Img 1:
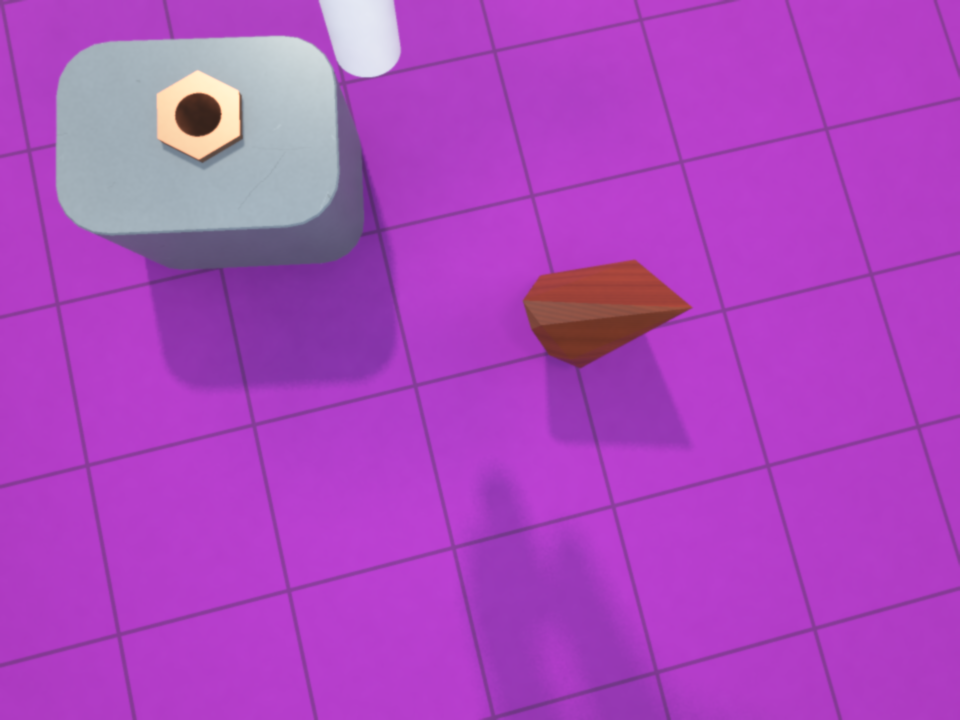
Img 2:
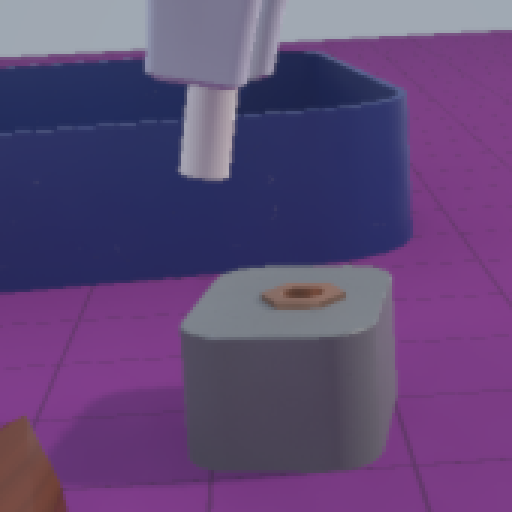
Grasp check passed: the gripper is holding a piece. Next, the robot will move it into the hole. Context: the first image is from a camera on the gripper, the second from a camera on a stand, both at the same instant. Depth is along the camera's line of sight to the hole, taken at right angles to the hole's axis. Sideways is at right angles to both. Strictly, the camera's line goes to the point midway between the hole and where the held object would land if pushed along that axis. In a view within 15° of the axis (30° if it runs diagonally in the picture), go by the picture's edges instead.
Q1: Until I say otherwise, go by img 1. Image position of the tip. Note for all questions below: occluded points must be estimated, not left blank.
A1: (367, 49)
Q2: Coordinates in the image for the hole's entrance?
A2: (198, 114)
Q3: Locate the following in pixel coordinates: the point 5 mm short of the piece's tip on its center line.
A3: (359, 12)
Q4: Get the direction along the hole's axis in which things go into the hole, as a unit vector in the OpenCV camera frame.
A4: [-0.03, 0.09, 1.00]
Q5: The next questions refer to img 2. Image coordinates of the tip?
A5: (203, 173)
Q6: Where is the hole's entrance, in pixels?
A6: (303, 292)
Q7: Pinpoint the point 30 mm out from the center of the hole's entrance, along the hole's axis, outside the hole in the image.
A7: (294, 131)
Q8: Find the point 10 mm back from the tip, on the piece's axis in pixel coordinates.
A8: (210, 111)
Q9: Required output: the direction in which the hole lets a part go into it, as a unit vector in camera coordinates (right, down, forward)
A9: [0.05, 0.99, 0.16]
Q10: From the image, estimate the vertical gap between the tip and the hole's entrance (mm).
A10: 28.7 mm
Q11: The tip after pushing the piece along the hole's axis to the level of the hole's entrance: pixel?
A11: (215, 348)
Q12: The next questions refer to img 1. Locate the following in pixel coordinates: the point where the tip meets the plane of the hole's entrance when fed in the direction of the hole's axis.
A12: (397, 160)
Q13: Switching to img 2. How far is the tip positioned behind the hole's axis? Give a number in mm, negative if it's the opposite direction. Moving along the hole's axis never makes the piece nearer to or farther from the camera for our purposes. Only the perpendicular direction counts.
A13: -31.1
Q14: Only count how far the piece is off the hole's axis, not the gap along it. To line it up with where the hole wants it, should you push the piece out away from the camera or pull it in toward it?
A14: Push out
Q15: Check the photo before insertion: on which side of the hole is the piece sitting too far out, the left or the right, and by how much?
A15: The left, 15.7 mm
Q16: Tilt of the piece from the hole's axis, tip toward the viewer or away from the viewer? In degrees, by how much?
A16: away, 2°
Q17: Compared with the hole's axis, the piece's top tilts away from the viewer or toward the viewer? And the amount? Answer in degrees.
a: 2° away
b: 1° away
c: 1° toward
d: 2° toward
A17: d
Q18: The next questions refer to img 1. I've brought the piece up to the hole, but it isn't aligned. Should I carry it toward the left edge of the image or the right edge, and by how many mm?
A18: The left edge, 24.9 mm
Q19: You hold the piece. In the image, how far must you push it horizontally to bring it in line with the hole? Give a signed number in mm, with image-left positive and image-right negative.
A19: +24.9 mm
